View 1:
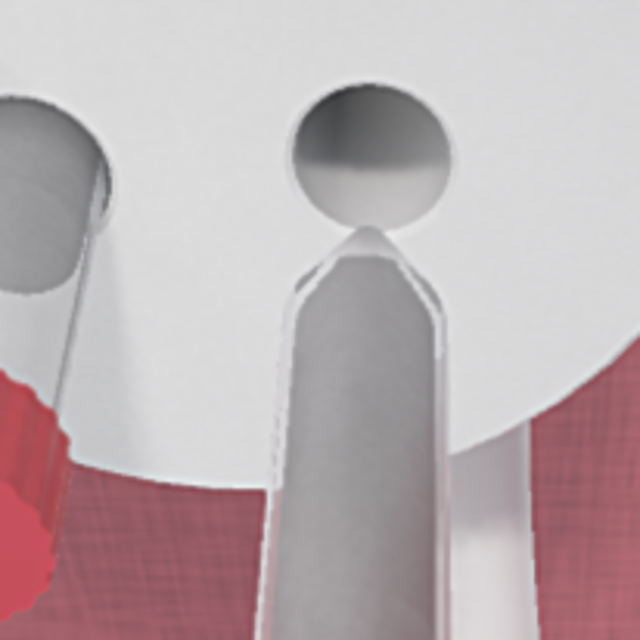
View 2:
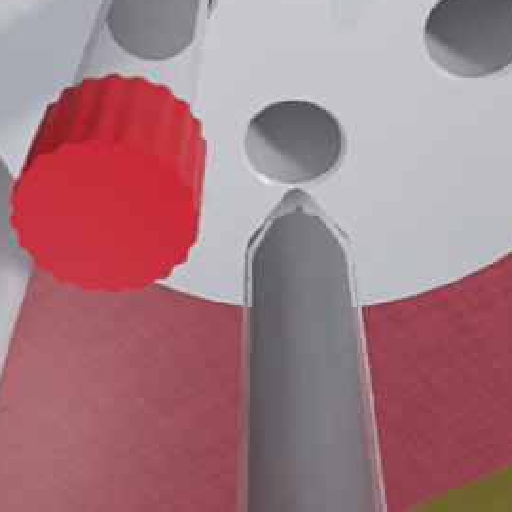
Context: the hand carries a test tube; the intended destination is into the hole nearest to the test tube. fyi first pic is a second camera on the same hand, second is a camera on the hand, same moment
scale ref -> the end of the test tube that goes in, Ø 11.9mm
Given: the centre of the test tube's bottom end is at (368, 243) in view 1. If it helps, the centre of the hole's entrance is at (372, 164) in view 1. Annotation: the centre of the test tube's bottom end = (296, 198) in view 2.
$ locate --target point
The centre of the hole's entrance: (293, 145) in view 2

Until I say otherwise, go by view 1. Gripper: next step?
It's lined up and straight, so slide it straight in.
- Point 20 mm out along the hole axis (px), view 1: (367, 313)
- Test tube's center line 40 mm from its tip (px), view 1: (355, 611)
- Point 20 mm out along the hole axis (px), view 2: (297, 247)
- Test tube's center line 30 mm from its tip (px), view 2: (306, 401)
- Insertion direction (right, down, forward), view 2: [0.00, -0.42, 0.91]
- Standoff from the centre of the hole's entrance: 1.1 cm
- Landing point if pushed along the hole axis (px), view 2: (293, 144)
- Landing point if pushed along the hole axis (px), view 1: (370, 162)
